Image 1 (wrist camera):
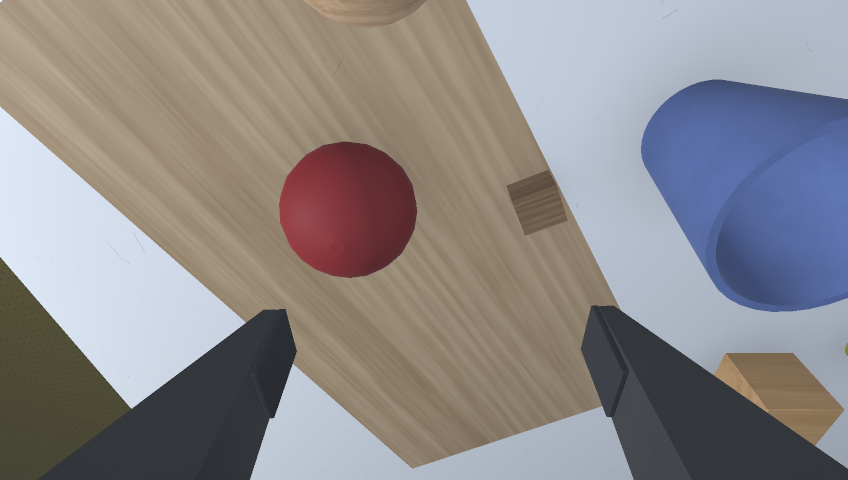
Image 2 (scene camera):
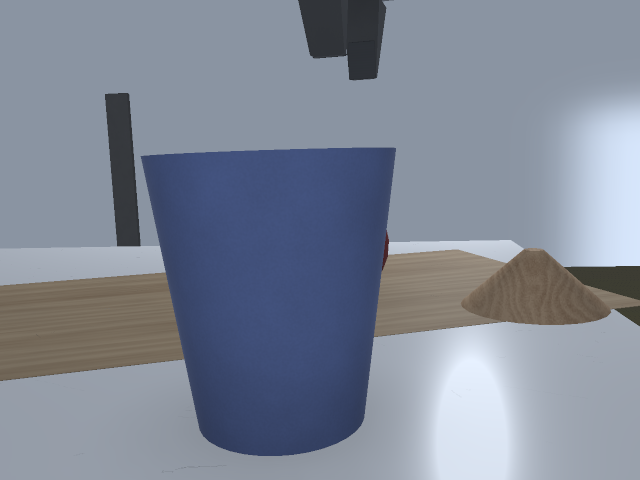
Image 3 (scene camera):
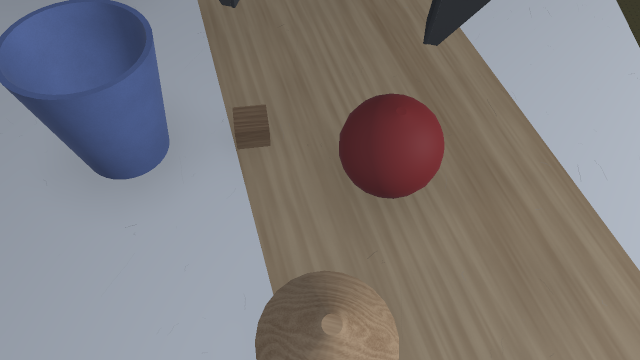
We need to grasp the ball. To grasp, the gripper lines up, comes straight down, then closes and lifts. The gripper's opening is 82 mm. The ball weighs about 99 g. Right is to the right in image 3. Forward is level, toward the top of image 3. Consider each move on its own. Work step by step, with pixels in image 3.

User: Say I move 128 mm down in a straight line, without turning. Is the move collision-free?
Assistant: Path of the gripper's tip: (331, 14) to (317, 175)
Height above the table: 139 mm to 11 mm
After 73 mm, a finger hits the ball at (396, 127).
Answer: No.

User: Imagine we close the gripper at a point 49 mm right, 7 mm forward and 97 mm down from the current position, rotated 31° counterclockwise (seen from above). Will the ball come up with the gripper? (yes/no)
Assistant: Open fingertips: (337, 156) and (453, 128)
Their height above the table: 42 mm
Way in: clear.
The fingers overlap it by 27 mm from their tips.
Width at the pads: 66 mm
Once gripped, the pads press on it about 10° from head-on.
Weight: about 99 g
Center of mass: (390, 146), 3 mm horizontally from the middle of where it's gripped
The pads can hold that.
Answer: yes
